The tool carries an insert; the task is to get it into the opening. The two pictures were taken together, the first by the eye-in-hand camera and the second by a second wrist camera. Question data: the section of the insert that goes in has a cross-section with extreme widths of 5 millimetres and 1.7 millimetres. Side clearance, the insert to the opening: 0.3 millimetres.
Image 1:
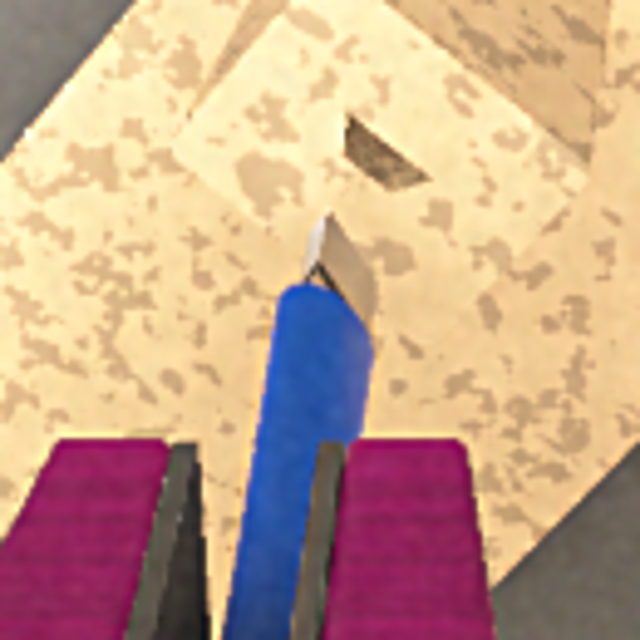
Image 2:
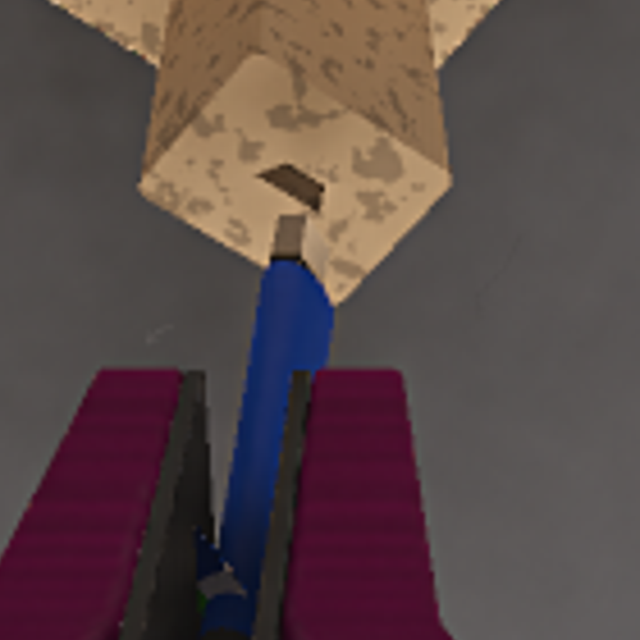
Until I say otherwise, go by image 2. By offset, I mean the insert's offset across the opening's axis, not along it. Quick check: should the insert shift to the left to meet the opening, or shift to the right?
It should shift to the left.
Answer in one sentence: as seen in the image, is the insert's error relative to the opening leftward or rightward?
Its error is rightward.
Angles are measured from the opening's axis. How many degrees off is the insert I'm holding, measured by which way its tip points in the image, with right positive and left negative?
5°
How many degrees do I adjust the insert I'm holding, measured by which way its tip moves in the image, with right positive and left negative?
-5°
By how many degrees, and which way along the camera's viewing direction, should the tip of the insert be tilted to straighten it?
4° toward the camera
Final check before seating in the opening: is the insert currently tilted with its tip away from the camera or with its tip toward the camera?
It is tilted with its tip 4° away from the camera.
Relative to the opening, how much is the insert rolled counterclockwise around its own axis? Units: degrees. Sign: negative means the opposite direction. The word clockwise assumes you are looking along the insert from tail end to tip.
-22
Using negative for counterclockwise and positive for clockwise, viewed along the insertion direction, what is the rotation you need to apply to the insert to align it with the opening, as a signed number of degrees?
-22°
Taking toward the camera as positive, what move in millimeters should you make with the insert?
-1.2 mm
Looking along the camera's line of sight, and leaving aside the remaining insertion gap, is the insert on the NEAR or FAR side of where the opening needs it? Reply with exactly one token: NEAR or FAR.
NEAR
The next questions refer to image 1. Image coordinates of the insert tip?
(338, 249)
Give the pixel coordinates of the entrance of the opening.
(378, 160)
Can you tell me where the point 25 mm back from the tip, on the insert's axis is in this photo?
(283, 597)
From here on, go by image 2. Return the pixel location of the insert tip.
(307, 236)
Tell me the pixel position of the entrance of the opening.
(296, 184)
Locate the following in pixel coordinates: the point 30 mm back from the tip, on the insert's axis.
(256, 563)
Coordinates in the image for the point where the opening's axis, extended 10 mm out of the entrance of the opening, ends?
(295, 270)
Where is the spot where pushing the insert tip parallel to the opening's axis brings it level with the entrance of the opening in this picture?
(307, 170)
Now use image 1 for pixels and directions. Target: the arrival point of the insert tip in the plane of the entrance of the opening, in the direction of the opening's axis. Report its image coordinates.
(363, 179)
